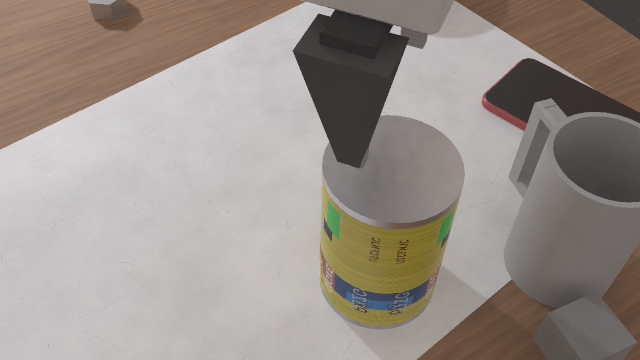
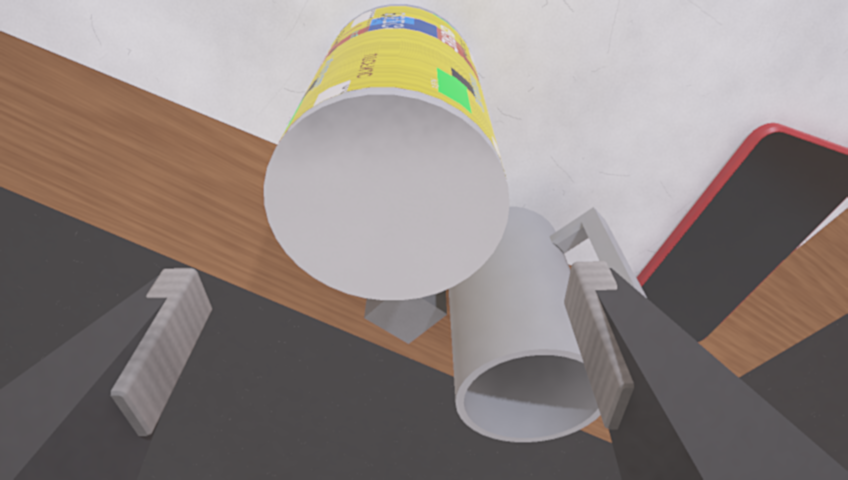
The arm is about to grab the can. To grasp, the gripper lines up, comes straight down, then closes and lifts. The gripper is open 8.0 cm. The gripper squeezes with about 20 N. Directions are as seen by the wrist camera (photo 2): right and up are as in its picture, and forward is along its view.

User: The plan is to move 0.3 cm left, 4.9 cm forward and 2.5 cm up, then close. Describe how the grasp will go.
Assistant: It's held firmly, and lifts cleanly.

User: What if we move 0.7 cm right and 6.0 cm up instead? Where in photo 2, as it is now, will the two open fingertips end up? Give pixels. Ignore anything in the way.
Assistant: (239, 17) and (600, 8)
